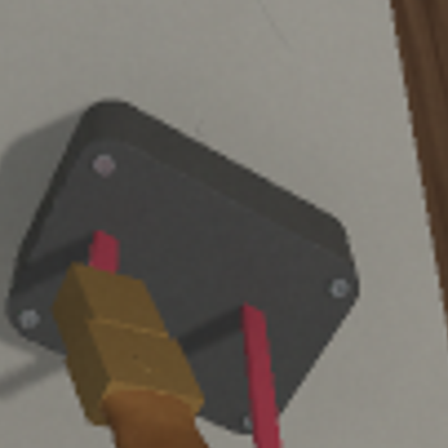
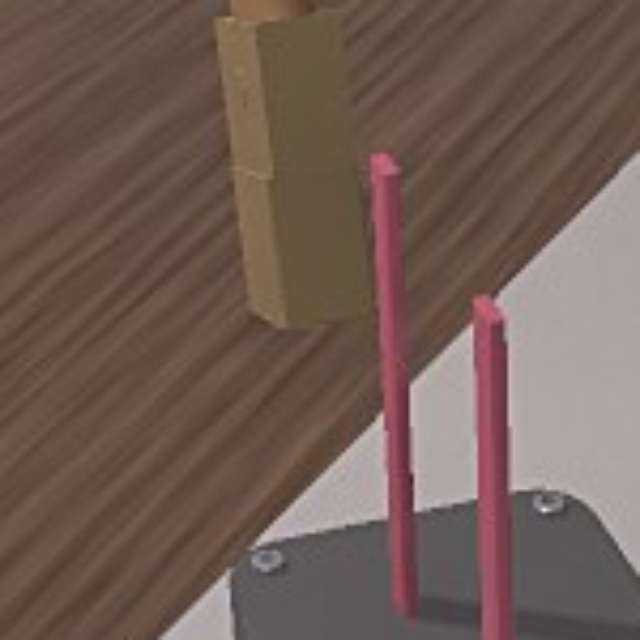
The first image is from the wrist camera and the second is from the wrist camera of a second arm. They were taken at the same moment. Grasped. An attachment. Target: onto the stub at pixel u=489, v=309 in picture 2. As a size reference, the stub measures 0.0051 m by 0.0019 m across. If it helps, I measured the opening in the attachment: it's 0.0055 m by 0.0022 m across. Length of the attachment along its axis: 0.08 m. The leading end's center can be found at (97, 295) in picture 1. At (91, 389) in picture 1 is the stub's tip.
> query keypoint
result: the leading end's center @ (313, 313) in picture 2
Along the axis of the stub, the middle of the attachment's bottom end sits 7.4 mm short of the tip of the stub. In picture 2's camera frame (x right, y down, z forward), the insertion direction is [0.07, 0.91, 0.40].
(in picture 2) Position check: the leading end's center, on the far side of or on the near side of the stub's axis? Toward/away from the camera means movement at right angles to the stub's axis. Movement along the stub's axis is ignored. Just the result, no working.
near side
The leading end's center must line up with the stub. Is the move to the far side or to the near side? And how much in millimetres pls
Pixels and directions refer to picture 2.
far side, 13 mm
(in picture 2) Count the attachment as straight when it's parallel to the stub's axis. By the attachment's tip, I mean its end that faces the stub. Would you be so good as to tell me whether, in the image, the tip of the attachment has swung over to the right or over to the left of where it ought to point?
It has swung 4° over to the right.
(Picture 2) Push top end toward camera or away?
toward
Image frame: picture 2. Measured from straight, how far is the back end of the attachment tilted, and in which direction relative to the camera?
19°, away from the camera
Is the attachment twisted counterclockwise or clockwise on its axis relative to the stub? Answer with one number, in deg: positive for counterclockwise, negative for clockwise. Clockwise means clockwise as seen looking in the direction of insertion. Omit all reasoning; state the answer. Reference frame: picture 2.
+2
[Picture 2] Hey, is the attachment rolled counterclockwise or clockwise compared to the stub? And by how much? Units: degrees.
counterclockwise, 2°
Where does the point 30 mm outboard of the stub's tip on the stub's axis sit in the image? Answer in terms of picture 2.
(480, 19)
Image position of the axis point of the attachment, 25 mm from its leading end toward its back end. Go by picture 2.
(277, 37)
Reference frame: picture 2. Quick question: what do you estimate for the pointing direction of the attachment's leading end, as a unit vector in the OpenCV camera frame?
[0.13, 0.99, 0.08]
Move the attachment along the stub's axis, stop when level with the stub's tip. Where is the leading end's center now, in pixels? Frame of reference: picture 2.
(317, 384)
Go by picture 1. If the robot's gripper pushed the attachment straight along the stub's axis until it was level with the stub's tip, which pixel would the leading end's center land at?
(99, 273)
